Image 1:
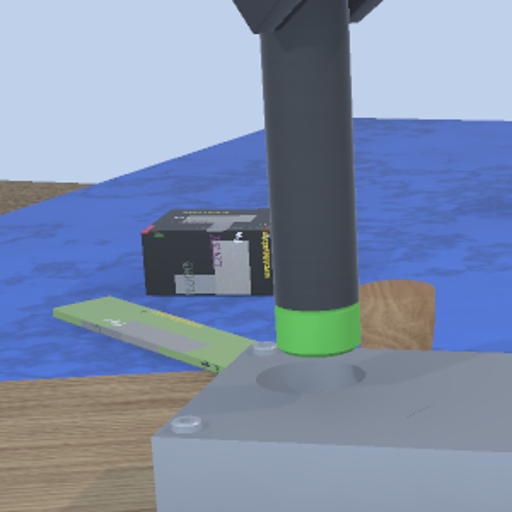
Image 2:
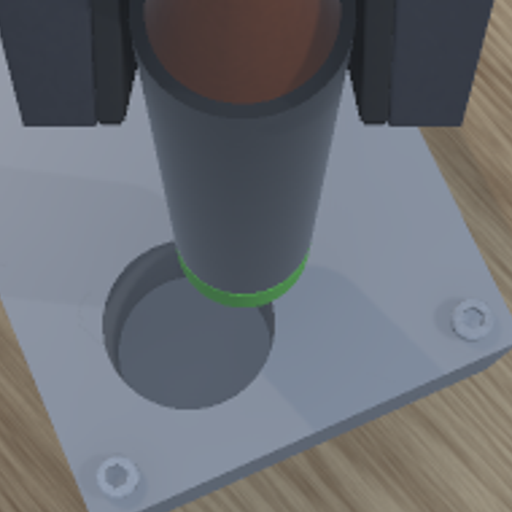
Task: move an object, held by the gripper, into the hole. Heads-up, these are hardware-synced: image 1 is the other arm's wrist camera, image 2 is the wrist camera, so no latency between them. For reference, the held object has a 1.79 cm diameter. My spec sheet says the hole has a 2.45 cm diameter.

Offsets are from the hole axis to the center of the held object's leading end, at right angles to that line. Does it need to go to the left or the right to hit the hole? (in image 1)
left
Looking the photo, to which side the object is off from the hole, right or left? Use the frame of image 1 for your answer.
Right
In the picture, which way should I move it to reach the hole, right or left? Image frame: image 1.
left
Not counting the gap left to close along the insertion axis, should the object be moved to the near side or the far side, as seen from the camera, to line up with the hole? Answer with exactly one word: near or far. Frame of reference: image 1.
far
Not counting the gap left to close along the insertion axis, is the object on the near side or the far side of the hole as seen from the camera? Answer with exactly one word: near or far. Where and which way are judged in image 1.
near
